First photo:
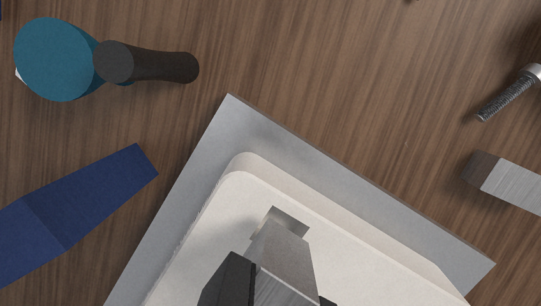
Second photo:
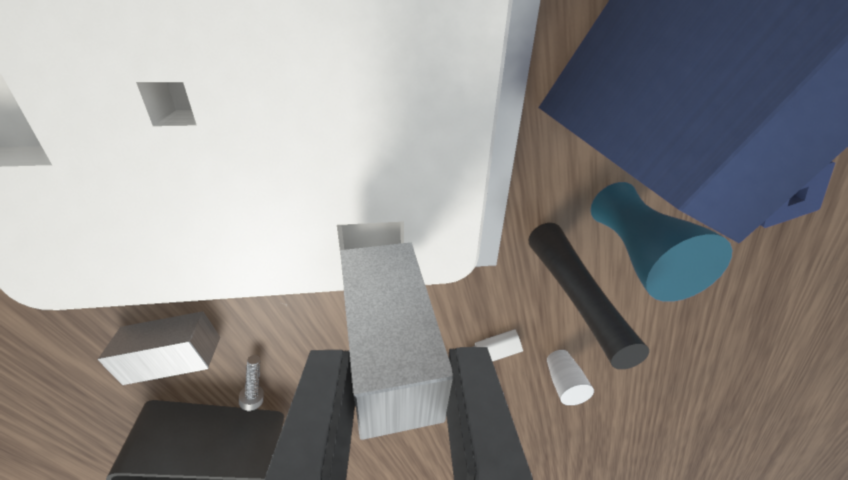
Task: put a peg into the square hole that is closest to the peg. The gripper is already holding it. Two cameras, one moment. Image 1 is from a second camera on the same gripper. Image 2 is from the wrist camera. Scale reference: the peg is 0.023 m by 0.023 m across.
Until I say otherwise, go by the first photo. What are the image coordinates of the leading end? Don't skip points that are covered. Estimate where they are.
(275, 248)
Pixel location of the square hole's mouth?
(279, 233)
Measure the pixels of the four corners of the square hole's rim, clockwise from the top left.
(272, 205), (310, 227), (285, 259), (249, 238)
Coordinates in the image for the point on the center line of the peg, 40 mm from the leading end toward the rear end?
(272, 297)
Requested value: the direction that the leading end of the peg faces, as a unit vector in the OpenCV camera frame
[0.05, -0.11, 0.99]
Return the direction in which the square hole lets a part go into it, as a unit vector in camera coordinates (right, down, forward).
[0.02, -0.26, 0.97]
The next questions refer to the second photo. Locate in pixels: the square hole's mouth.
(372, 250)
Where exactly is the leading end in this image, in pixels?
(377, 270)
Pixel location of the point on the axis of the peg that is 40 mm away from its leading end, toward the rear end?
(398, 377)
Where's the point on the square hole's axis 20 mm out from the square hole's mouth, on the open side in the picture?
(373, 285)
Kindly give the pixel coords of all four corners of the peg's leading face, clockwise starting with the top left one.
(341, 250), (409, 242), (408, 288), (347, 296)
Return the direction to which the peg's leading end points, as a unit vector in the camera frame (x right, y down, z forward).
[-0.22, -0.64, 0.74]
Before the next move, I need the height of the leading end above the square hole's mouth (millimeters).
13.7 mm
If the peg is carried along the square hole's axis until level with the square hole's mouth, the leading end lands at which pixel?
(376, 247)
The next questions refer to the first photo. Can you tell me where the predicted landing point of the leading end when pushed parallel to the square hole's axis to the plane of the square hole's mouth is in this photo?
(275, 233)
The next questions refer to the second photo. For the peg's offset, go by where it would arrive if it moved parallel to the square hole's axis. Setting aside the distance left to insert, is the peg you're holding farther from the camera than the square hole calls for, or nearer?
Nearer
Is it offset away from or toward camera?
Toward
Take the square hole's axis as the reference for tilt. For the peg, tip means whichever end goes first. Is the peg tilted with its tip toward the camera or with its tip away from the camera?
It's tilted 6° with its tip toward the camera.
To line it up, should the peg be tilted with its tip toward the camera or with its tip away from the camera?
Tilt it 6° with its tip away from the camera.
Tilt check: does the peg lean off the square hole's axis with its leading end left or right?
left
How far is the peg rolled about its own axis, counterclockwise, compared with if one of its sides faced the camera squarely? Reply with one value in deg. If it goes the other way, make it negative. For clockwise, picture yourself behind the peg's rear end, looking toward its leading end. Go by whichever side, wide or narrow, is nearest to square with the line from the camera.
-6
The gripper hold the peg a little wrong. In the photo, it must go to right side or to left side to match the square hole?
Left side
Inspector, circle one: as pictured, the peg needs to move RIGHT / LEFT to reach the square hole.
Left
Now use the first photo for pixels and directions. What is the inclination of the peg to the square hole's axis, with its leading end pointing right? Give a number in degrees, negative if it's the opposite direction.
+2
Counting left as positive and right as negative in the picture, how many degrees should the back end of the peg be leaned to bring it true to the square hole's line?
-2°
